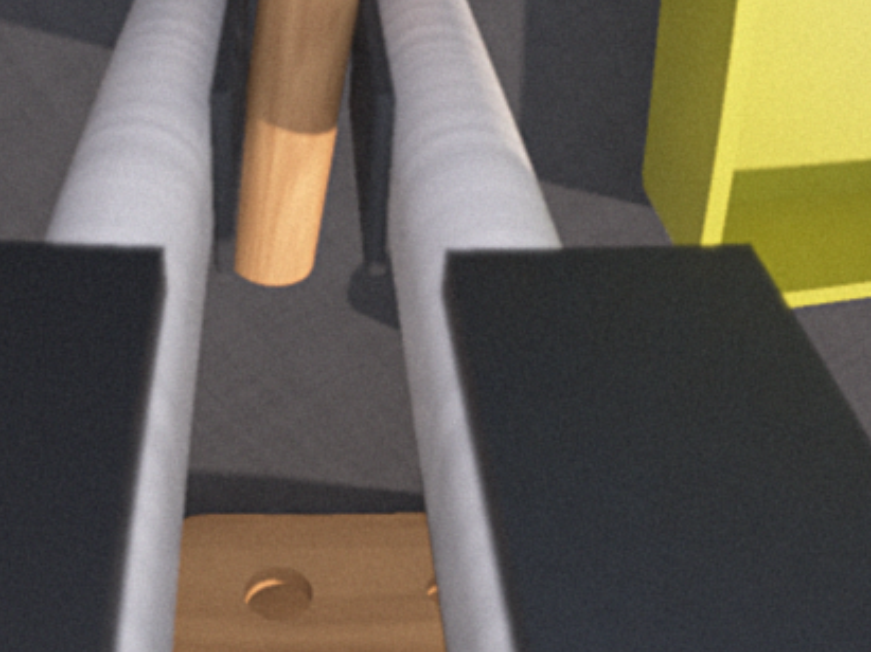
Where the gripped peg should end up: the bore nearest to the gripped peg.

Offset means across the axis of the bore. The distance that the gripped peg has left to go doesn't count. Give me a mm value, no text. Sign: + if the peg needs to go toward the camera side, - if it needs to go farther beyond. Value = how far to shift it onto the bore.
5

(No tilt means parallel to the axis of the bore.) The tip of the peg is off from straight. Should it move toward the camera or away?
toward

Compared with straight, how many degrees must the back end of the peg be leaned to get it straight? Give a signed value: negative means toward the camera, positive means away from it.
+3°

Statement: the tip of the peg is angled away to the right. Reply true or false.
false

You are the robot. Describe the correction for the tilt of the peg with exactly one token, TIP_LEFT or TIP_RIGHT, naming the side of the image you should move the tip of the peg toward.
TIP_RIGHT
